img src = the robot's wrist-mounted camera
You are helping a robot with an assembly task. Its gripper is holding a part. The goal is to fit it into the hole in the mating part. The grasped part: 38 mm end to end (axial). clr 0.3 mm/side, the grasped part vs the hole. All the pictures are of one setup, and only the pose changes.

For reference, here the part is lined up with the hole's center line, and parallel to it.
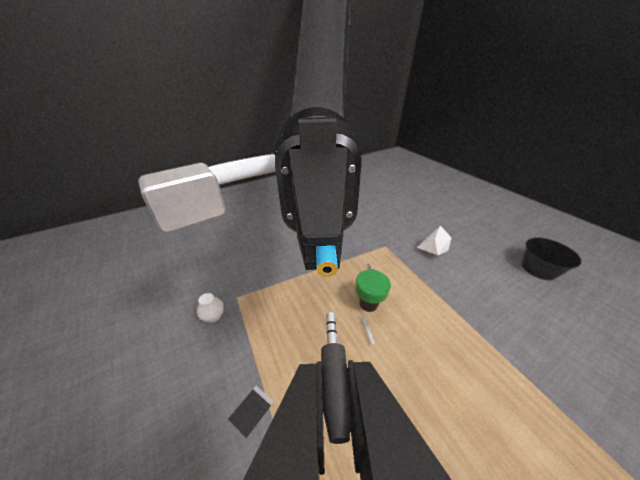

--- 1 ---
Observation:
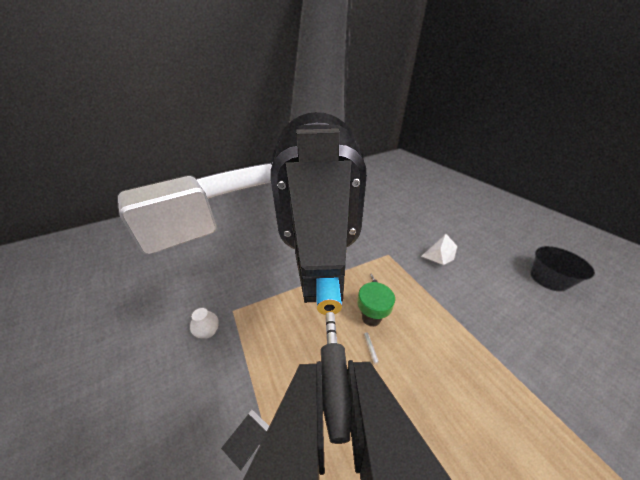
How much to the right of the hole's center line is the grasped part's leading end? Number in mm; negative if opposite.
0.0

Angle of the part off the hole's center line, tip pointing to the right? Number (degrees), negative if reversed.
-1

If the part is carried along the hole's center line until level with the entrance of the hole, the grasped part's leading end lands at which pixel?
x=329, y=307

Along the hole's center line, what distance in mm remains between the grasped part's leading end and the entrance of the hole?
3.0 mm

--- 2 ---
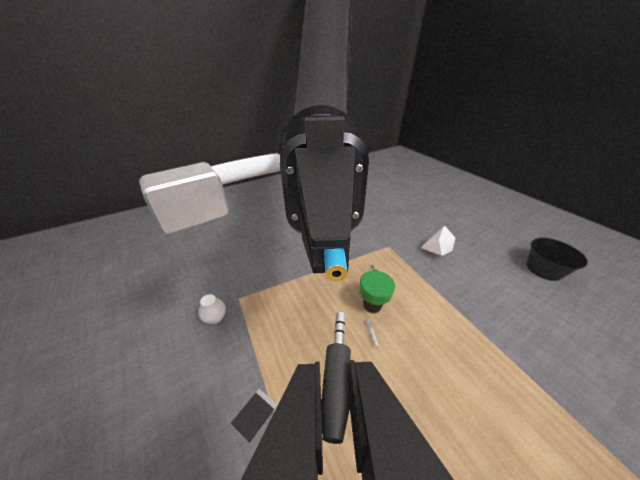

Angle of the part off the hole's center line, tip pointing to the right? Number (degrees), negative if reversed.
+8

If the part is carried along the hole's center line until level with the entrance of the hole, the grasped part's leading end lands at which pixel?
x=336, y=275

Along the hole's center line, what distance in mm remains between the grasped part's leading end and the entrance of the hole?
19.4 mm

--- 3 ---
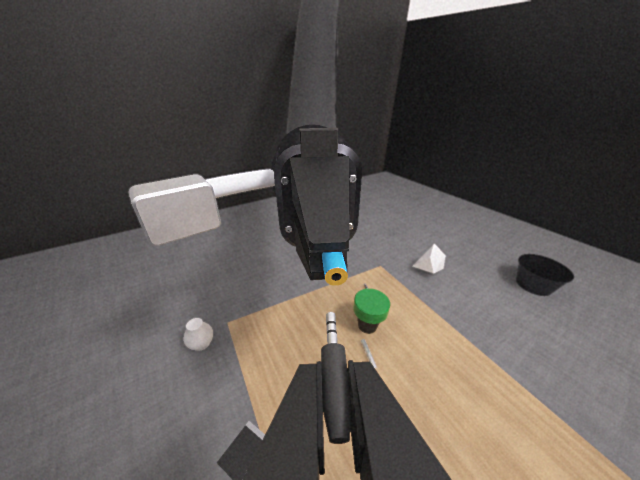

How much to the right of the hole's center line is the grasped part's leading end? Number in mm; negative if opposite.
-4.7

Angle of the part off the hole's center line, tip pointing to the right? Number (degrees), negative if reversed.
+3

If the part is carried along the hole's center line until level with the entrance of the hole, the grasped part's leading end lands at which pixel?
x=326, y=287

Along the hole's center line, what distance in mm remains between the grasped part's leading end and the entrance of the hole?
14.5 mm

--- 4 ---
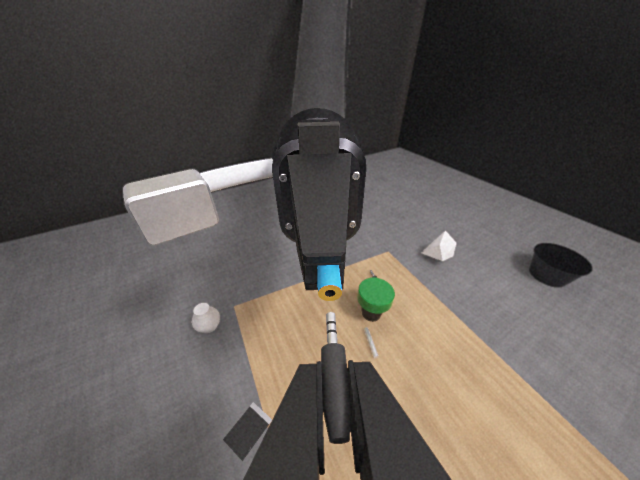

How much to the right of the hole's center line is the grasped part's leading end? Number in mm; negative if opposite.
-0.4

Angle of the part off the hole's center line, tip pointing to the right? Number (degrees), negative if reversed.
0

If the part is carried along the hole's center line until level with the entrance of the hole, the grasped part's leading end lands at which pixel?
x=329, y=296

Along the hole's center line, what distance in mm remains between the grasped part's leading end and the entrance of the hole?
8.3 mm

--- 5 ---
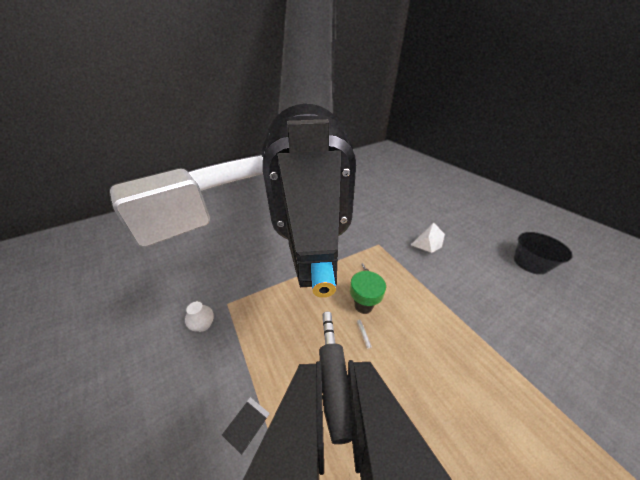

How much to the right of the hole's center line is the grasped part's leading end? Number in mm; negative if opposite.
0.0

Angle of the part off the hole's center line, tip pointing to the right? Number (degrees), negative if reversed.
0

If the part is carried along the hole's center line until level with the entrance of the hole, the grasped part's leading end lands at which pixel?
x=324, y=290

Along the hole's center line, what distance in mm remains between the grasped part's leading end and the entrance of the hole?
11.1 mm

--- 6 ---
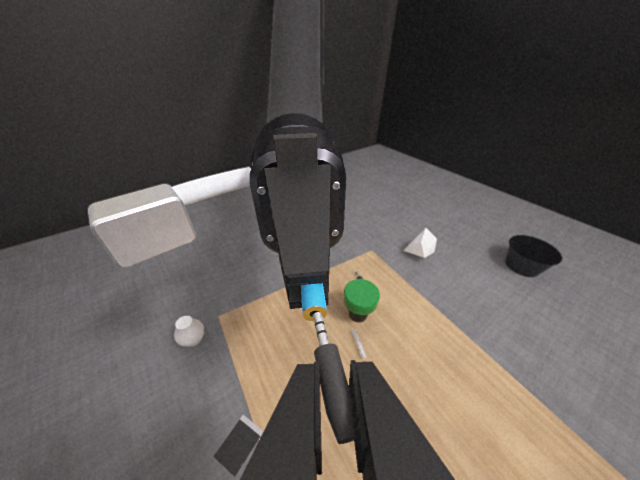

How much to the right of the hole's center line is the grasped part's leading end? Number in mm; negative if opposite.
+0.8

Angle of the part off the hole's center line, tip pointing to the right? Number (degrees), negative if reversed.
-6

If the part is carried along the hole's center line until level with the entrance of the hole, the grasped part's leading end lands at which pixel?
x=316, y=307

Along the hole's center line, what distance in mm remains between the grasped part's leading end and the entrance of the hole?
2.8 mm

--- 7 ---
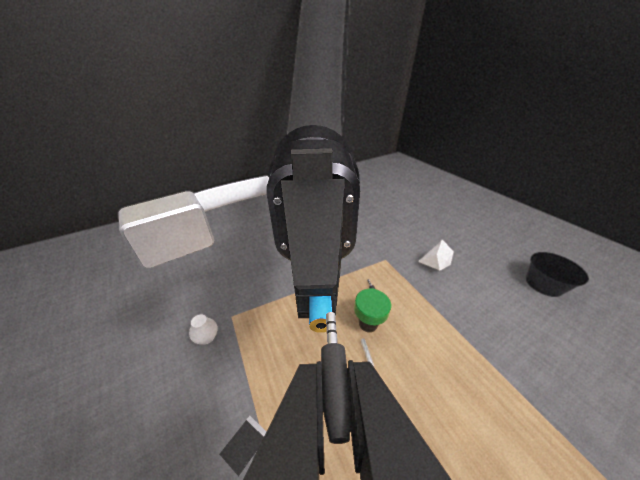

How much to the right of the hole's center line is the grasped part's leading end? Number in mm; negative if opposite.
+3.8

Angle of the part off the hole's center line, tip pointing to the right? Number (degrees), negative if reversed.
0

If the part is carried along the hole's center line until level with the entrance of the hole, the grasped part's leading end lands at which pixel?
x=330, y=310

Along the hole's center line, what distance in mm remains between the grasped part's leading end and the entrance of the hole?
1.3 mm
